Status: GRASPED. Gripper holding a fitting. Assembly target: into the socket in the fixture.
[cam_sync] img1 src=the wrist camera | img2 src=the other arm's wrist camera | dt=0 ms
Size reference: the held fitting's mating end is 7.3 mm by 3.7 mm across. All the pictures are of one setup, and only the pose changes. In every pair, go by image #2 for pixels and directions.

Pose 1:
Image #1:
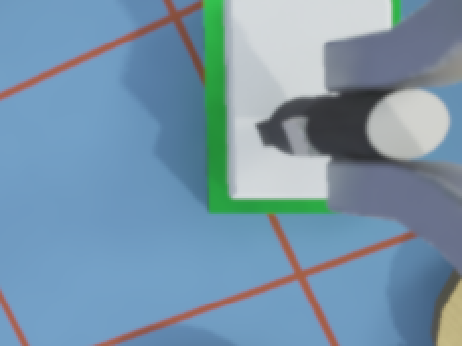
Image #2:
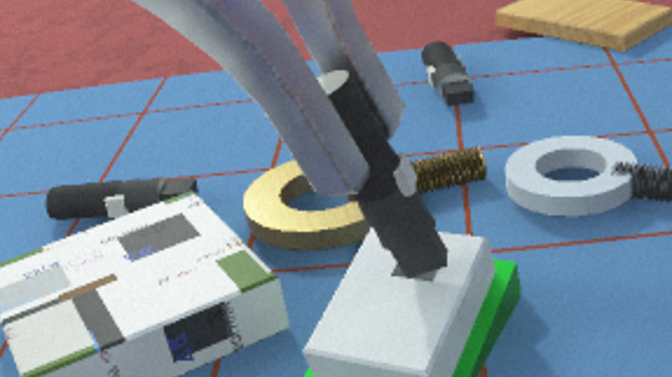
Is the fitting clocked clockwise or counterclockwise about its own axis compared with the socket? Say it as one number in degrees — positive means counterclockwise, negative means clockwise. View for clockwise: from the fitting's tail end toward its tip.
19
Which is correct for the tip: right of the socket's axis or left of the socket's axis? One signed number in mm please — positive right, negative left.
2.1
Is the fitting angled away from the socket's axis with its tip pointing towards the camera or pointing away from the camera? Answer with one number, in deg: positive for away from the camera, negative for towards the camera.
-9
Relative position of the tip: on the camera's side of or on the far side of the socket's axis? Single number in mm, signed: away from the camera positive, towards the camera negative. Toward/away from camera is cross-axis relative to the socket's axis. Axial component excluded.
-2.0
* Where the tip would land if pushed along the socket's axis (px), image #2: (430, 274)
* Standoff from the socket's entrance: 2.2 mm

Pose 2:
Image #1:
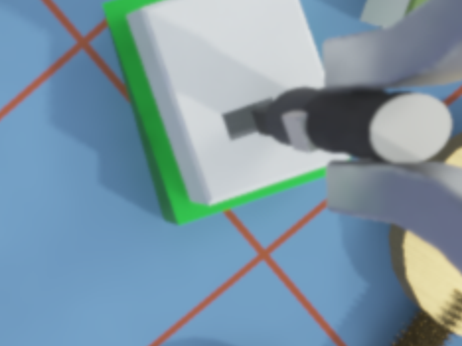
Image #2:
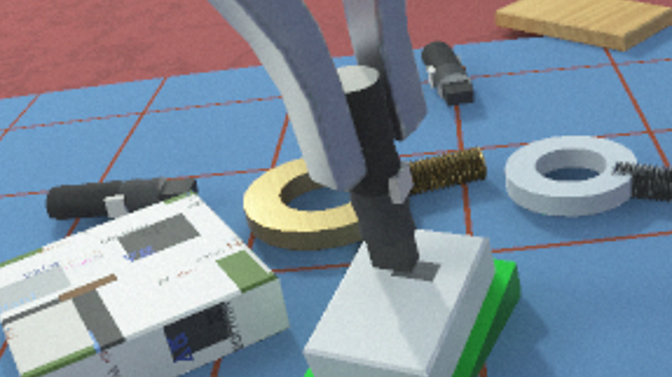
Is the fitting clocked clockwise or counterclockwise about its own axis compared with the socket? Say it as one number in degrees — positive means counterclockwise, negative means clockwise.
1
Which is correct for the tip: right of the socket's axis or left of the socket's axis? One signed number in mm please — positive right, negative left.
-2.8
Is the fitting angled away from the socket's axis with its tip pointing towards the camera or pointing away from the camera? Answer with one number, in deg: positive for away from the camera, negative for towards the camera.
-3
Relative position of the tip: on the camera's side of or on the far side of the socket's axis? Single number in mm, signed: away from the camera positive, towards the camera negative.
2.5
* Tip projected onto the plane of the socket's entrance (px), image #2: (396, 264)
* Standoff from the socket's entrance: 0.3 mm

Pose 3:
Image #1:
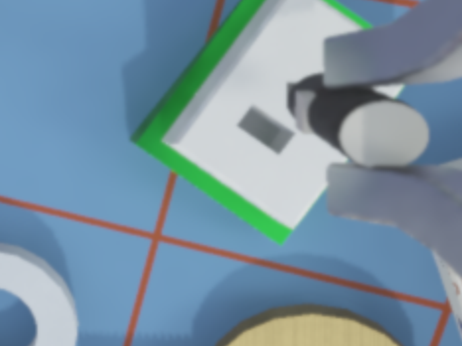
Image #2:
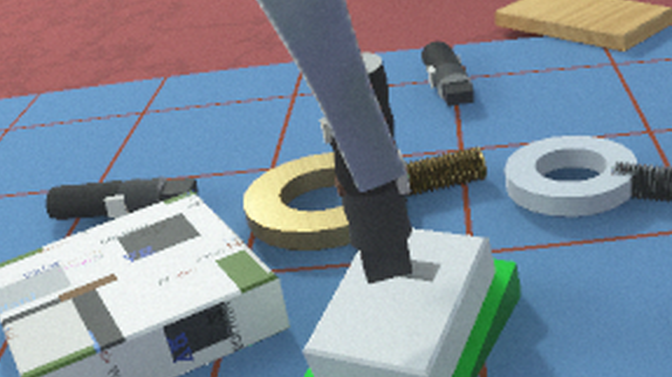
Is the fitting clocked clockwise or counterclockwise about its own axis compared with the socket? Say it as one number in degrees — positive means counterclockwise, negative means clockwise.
36
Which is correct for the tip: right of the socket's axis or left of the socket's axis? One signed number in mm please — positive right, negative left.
-4.4
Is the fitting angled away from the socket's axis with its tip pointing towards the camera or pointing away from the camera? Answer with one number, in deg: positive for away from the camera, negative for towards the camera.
-5
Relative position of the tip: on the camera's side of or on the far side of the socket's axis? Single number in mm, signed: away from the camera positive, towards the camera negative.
-5.6
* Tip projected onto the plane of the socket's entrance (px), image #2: (397, 300)
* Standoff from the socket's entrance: 6.9 mm

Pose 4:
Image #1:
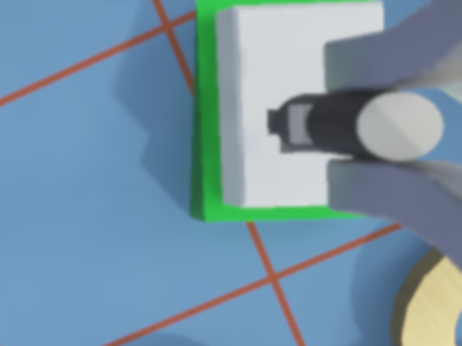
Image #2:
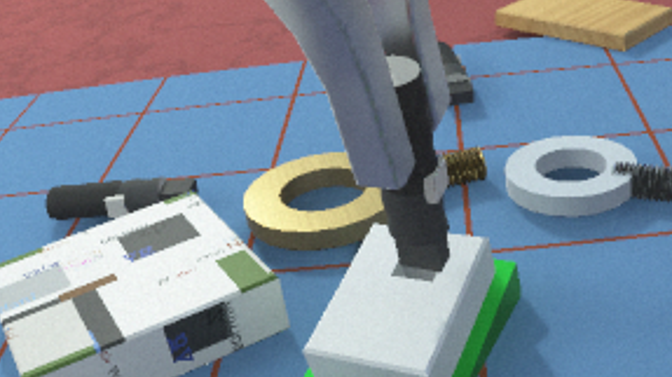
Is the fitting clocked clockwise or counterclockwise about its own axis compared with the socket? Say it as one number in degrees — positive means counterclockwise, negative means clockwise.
-1
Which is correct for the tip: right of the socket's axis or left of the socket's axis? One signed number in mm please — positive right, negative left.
1.9
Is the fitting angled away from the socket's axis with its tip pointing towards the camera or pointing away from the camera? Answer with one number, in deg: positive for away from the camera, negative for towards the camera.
1
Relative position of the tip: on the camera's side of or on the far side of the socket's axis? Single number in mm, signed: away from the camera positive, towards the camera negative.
-4.4
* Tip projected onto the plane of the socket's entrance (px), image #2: (432, 285)
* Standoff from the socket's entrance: 5.7 mm

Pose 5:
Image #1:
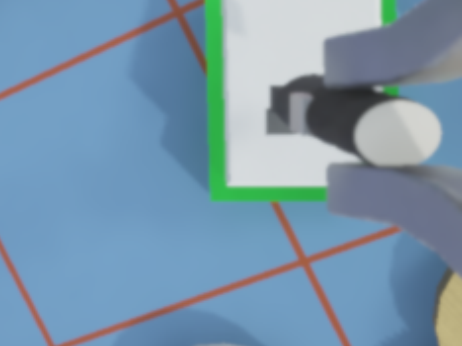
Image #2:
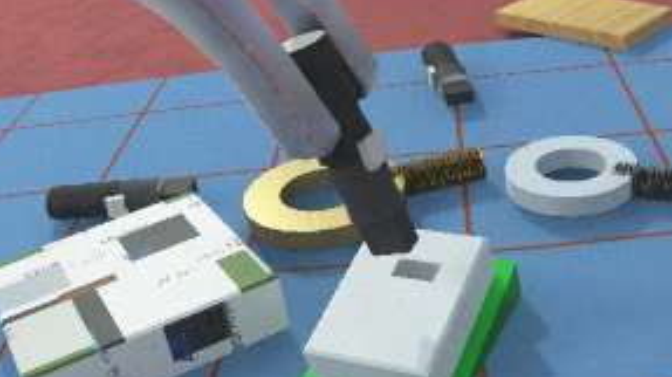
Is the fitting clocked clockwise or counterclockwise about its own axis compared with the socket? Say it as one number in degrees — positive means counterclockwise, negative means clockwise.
0
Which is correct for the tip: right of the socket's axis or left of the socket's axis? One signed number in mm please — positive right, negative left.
-2.1
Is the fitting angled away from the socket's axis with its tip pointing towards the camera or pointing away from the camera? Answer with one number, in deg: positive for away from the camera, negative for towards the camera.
-16
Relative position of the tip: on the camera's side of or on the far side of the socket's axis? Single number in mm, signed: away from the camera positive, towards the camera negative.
-2.8
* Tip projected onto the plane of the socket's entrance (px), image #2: (407, 284)
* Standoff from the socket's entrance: 8.7 mm

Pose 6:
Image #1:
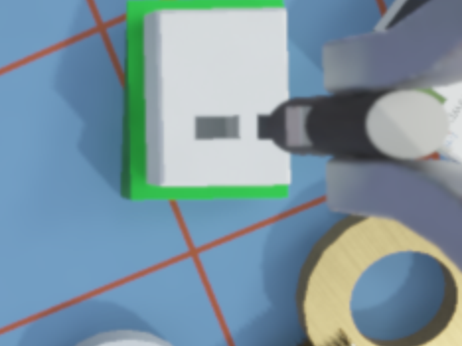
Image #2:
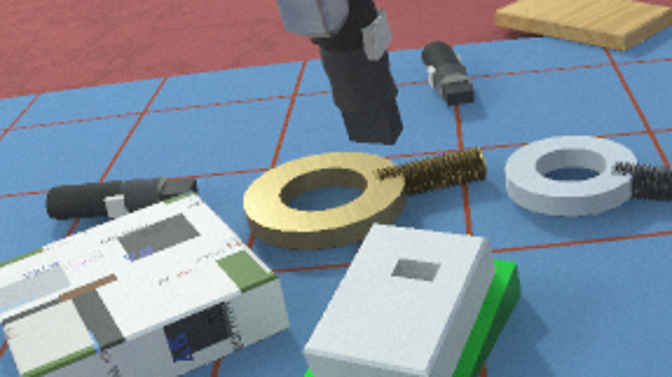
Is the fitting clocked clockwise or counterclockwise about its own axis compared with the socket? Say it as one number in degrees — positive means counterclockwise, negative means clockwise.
0
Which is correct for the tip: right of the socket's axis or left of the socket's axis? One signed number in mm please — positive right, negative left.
0.0
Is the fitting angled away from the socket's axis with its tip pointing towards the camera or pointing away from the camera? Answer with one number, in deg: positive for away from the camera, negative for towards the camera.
0
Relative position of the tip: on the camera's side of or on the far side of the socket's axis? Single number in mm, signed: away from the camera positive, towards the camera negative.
0.0
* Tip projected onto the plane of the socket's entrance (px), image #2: (415, 269)
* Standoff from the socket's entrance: 28.8 mm
